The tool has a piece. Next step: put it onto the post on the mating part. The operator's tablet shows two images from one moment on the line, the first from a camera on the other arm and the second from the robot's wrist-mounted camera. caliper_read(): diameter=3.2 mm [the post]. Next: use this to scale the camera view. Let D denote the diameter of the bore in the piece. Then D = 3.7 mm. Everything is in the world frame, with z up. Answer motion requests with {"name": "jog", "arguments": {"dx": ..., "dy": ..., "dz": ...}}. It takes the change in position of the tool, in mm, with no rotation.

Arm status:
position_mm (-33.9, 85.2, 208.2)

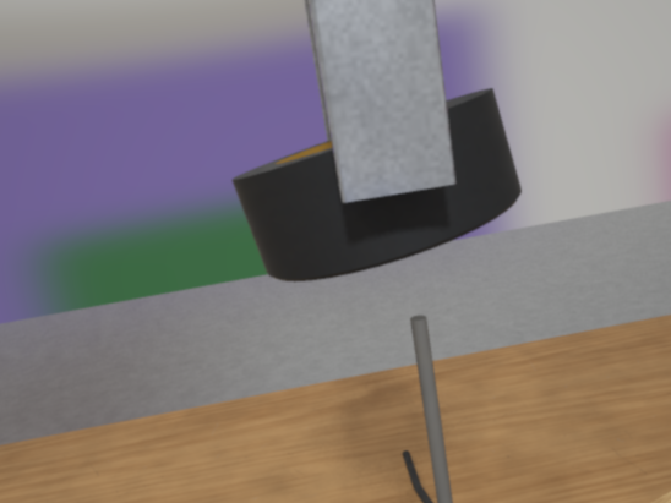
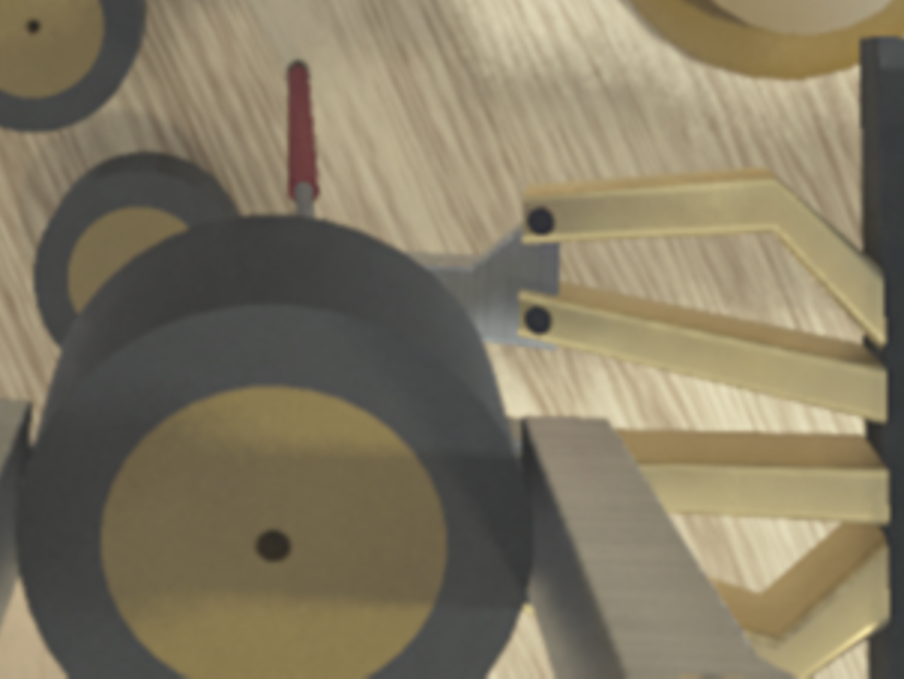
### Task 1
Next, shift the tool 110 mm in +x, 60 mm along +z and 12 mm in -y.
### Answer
{"name": "jog", "arguments": {"dx": 110.0, "dy": -12.0, "dz": 60.0}}
